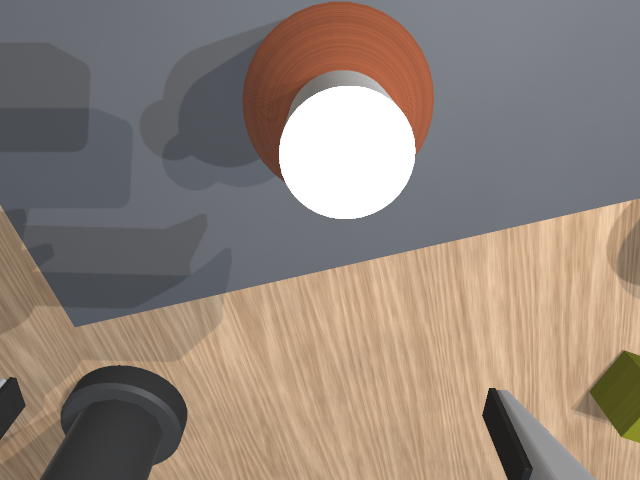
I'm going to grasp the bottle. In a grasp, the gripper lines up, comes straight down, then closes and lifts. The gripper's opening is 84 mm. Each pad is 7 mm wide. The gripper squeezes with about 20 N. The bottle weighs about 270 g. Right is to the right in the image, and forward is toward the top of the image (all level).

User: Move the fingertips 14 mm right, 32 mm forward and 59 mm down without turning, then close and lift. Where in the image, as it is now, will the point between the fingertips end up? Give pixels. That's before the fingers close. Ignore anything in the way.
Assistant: (327, 141)

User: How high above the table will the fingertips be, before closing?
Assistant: 146 mm

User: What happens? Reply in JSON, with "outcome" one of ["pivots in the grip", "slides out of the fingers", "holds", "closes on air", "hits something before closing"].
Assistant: {"outcome": "holds"}

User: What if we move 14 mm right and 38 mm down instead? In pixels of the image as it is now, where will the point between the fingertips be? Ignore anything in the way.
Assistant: (327, 285)

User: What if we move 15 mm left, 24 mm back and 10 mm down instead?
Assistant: (199, 441)

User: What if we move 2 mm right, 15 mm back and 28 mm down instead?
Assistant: (279, 358)
